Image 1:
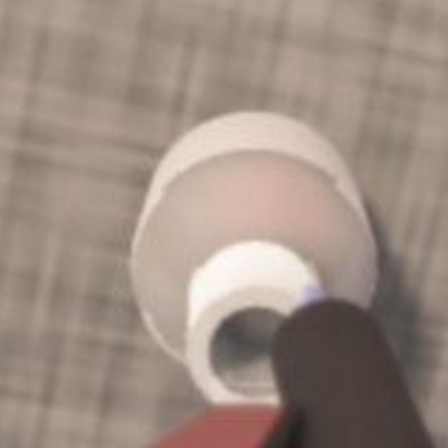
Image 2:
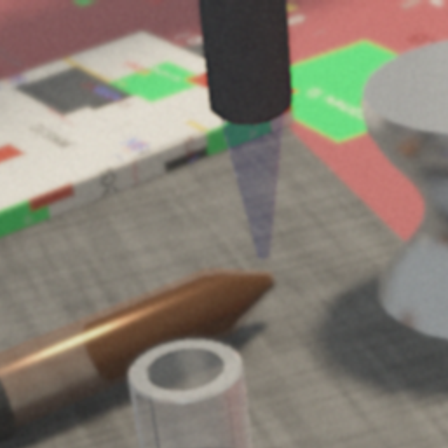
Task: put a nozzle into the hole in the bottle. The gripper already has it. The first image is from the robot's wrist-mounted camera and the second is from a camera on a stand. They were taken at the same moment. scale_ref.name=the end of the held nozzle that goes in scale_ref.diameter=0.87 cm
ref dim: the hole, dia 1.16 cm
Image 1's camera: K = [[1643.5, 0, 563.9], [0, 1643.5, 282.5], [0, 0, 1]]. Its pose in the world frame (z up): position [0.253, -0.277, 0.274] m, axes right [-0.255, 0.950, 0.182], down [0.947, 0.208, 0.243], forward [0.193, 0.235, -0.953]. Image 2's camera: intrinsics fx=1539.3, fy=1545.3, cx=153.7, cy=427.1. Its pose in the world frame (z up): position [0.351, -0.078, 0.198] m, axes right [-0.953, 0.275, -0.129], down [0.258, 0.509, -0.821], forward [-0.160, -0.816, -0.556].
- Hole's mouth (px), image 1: (256, 352)
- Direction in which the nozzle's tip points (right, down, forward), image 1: [-0.23, -0.25, 0.94]
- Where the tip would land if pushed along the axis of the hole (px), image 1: (303, 257)
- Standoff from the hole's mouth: 16.4 mm
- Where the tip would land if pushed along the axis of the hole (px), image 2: (273, 356)
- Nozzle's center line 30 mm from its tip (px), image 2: (246, 53)
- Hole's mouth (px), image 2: (185, 369)
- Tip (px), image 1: (308, 291)
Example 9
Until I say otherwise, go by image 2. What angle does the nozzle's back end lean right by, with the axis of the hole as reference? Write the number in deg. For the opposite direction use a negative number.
0.8
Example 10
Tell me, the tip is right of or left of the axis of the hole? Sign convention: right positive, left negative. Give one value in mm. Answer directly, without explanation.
13.0
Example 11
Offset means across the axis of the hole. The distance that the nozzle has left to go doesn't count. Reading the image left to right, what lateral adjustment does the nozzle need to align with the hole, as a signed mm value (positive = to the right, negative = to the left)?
-13.0 mm
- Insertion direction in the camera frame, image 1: [-0.18, -0.24, 0.95]
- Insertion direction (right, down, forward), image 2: [0.13, 0.82, 0.56]
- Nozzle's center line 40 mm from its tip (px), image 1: (347, 409)
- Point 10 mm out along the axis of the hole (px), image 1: (257, 377)
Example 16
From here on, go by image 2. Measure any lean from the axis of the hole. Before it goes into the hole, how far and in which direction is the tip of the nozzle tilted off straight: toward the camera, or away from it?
2.8° away from the camera
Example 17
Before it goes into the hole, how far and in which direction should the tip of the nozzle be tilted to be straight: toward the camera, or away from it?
2.8° toward the camera
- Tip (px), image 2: (263, 256)
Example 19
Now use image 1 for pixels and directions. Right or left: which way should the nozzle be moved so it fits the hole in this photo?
left
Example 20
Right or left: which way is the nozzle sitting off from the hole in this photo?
right
